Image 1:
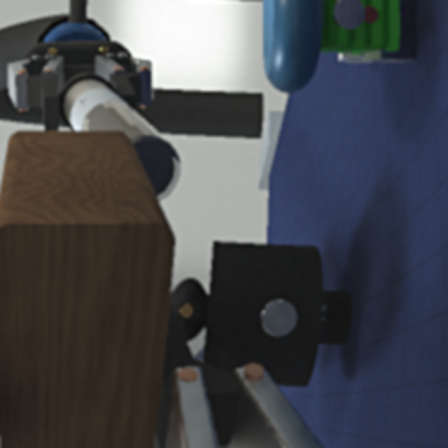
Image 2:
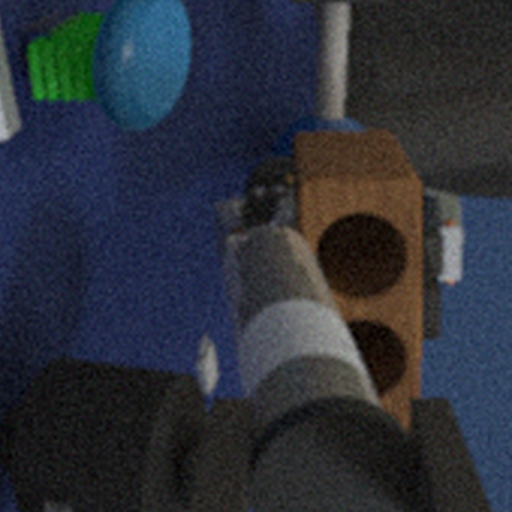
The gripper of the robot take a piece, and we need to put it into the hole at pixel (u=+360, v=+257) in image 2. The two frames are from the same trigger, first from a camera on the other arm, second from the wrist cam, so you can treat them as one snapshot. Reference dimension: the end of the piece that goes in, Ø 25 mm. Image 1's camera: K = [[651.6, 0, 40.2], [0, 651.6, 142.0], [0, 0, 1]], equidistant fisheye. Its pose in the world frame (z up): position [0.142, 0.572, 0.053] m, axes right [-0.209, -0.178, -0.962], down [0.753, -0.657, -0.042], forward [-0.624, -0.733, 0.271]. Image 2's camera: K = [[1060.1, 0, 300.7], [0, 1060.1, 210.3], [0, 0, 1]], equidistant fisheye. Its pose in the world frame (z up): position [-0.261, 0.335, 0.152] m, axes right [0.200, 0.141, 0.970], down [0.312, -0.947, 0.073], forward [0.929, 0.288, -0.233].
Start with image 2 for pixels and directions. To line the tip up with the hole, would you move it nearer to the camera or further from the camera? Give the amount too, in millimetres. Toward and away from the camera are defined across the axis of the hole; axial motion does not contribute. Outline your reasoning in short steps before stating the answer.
Image 2: tip at (268, 267), hole at (360, 257)
Image 1: tip at (146, 172), hole at (68, 204)
Let g be the gap along the axis, d the offset away from image 2's camera, and s the offset to the right in image 2
s ≈ -25.8 mm
In image 2 it looks -3.8 mm out along the axis: 0.31 g + 0.94 d + 0.13 s = -3.8
In image 1 it looks 7.9 mm out along the axis: 0.37 g - 0.9 d + 0.21 s = 7.9
Solving: g = 19.3 mm, d = -6.9 mm
Answer: 6.9 mm further
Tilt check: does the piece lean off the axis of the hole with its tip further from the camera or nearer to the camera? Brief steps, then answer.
Tip at (268, 267)
50 mm back along its center line: (290, 339)
If it were straight, that would be at (268, 336)
The difference has a component of 6.8 px further from the camera
At about 4.1 px/mm, that's 6.8 / 4.1 = 1.7 mm
Its back end leans asin(1.7 / 50) = 2° that way, so its tip points nearer to the camera
Answer: Nearer
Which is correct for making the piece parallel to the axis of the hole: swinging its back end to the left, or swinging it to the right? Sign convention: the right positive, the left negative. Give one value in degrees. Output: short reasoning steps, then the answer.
Tip at (268, 267)
50 mm back along its center line: (290, 339)
If it were straight, that would be at (268, 336)
The difference has a component of 21.4 px to the right
At about 4.42 px/mm, that's 21.4 / 4.42 = 4.8 mm
Its back end leans asin(4.8 / 50) = 6° that way, so its tip points to the left
Answer: -6
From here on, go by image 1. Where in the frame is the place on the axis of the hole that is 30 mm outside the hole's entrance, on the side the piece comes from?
(65, 172)
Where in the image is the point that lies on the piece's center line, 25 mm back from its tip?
(128, 151)
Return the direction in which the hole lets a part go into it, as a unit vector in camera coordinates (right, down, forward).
[0.00, 0.28, -0.96]
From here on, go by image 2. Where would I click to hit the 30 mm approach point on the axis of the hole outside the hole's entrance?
(369, 291)
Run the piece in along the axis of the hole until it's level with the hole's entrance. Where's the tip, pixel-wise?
(268, 247)
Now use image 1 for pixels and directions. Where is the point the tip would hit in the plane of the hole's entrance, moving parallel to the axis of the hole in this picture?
(155, 192)
